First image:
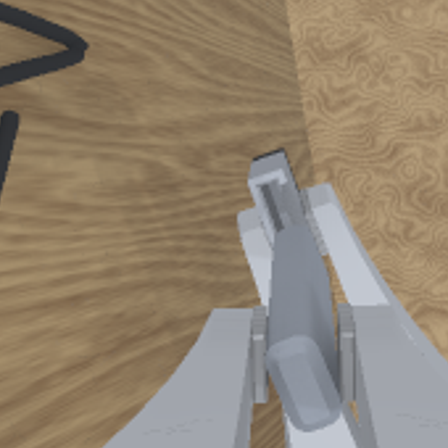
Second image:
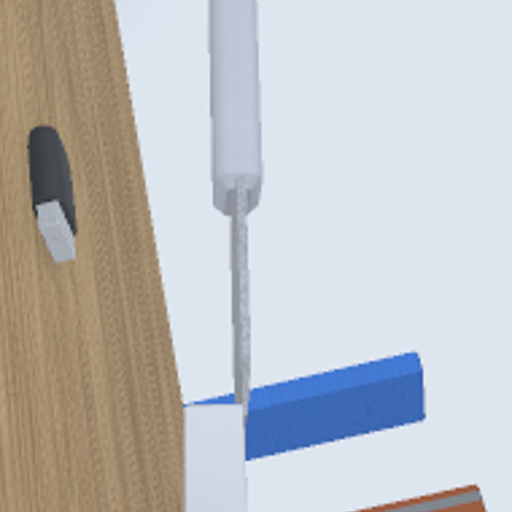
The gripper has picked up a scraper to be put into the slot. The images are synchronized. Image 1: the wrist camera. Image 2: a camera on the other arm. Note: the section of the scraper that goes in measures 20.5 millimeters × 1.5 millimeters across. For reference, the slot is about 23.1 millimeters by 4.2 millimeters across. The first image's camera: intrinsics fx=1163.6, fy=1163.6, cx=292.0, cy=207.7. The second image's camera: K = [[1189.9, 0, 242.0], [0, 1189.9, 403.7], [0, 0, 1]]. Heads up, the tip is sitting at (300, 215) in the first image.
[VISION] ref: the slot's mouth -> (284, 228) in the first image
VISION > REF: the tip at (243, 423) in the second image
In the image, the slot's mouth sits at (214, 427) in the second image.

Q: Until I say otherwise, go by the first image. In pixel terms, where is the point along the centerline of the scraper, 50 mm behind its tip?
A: (301, 270)
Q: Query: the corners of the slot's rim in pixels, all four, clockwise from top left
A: (259, 187), (276, 181), (307, 268), (291, 273)
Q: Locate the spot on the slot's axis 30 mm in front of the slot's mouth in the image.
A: (282, 259)
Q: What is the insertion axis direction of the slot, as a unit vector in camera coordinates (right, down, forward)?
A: [0.00, -0.22, 0.98]
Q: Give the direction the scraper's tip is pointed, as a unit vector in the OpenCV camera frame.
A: [0.00, -0.22, 0.98]
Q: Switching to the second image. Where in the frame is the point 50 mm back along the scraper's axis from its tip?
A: (236, 151)
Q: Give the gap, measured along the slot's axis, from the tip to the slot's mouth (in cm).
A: 0.12 cm
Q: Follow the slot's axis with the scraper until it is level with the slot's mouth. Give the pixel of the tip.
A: (243, 430)
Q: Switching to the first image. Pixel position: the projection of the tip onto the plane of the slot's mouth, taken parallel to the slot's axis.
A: (300, 214)
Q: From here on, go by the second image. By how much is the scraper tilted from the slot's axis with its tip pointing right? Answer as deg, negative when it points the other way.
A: 0
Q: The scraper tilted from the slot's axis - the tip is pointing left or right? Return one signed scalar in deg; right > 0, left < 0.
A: 0
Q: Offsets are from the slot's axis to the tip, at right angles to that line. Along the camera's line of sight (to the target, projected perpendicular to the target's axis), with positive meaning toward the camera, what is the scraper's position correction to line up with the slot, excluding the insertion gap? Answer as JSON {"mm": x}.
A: {"mm": 2.0}
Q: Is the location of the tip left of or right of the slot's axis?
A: right
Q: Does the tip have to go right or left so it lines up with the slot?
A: left
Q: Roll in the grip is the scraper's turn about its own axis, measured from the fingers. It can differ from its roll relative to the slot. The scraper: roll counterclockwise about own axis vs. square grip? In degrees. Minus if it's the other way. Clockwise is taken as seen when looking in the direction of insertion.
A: 21
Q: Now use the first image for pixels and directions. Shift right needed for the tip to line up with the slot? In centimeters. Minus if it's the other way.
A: -0.39
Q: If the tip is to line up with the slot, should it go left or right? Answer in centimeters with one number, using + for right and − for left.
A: -0.39
